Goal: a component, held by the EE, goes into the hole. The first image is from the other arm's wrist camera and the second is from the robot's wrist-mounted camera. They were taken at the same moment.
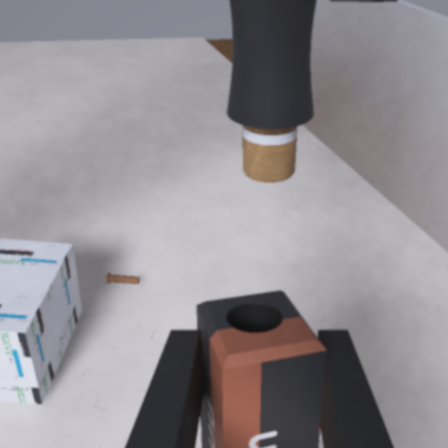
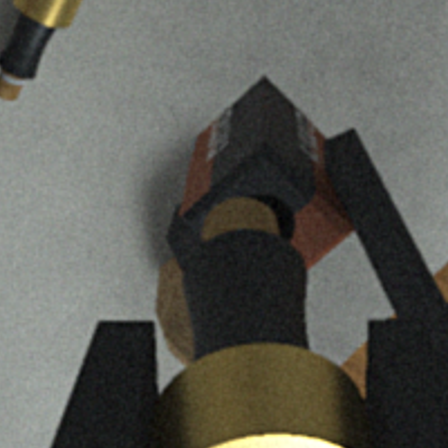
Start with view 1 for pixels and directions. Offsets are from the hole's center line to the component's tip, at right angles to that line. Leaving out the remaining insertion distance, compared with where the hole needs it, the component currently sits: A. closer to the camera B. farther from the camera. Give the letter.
B
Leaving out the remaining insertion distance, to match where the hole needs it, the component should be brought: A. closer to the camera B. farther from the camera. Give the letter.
A
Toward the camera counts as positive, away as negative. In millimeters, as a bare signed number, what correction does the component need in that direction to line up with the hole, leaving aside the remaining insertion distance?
13
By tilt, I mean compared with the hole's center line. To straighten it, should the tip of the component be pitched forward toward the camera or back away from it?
The tip should be pitched forward toward the camera.
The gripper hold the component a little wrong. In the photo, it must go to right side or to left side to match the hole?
Left side
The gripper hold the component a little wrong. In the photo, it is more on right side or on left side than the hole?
Right side
